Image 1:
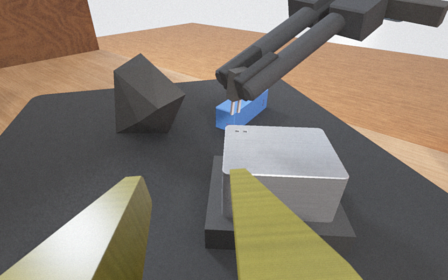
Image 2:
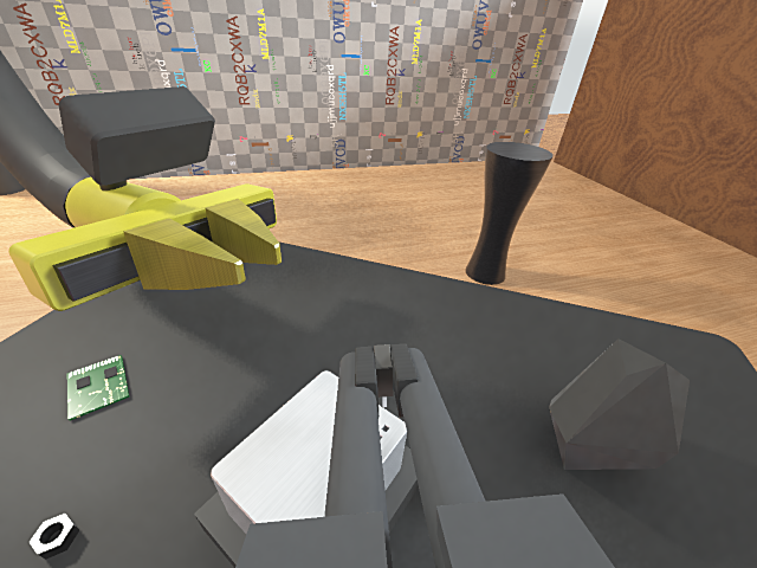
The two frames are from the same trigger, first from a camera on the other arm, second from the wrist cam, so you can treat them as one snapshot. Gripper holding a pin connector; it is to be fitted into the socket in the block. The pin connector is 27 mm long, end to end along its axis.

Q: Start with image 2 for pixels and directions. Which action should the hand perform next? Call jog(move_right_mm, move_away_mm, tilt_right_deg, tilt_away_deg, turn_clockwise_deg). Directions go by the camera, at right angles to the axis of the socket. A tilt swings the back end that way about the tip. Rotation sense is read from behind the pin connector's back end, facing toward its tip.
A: jog(0.4, -5.7, 4, 2, 41)
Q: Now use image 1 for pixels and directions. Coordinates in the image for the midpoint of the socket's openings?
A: [241, 131]
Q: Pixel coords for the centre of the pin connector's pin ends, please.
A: [234, 113]
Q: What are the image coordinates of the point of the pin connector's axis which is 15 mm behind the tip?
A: [237, 90]
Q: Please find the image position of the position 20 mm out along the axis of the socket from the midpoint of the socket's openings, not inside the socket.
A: [243, 102]
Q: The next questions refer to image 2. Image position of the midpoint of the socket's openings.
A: [381, 432]
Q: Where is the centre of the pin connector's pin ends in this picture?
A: [384, 400]
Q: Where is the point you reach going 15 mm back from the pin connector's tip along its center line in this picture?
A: [383, 376]
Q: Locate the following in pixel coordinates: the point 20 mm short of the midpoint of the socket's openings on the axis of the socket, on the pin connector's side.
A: [384, 403]
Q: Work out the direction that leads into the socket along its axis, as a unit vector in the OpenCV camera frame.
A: [-0.05, 0.81, 0.59]
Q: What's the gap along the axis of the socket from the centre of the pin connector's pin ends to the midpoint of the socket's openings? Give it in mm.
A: 14.1 mm
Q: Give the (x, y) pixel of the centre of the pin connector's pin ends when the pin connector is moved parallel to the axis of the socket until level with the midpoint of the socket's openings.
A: [382, 420]
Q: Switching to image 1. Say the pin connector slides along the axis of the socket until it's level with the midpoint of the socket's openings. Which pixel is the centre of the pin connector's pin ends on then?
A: [233, 133]
